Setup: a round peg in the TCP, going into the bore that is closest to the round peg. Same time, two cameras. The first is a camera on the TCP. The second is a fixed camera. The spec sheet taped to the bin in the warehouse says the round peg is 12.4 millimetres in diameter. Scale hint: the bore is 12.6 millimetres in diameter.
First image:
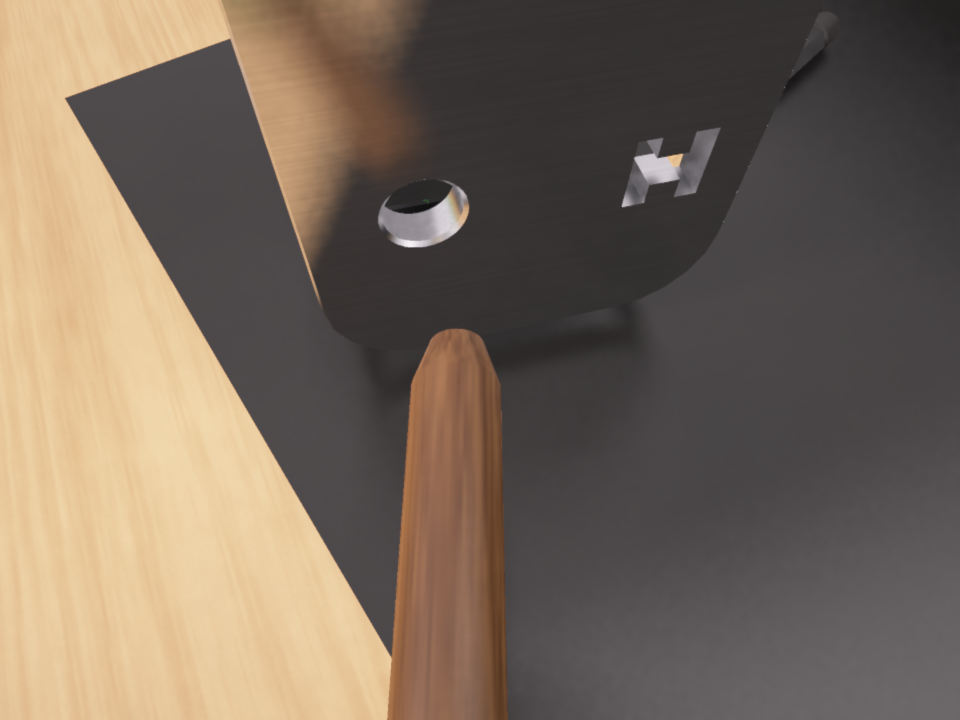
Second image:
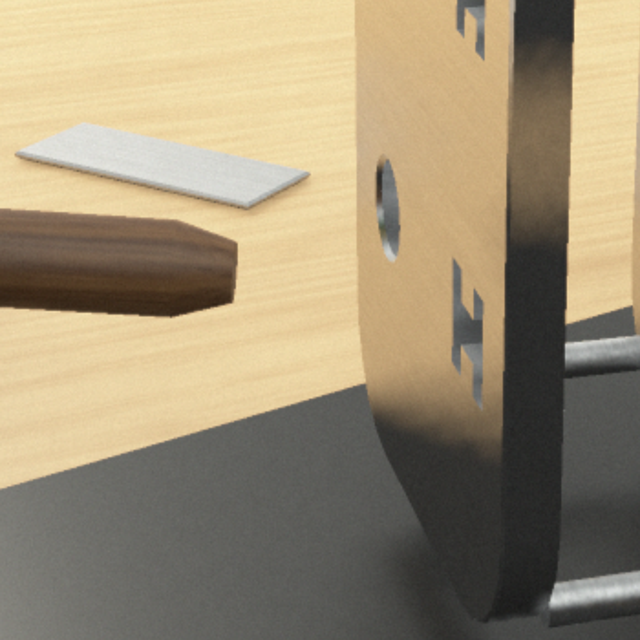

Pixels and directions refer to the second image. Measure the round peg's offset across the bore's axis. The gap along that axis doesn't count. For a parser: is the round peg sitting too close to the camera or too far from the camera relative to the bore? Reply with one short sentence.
It is too far from the camera.
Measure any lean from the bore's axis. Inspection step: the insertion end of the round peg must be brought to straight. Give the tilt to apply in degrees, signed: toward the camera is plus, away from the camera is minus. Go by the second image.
-12.6°
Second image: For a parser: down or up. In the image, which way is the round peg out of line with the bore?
down
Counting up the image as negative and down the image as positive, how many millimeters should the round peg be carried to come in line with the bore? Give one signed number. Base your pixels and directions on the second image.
-6.4 mm
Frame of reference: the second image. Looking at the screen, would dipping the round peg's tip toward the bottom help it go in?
No
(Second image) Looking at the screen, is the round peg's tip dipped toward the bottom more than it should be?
Yes
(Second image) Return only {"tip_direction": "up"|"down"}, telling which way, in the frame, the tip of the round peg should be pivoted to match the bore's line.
{"tip_direction": "up"}
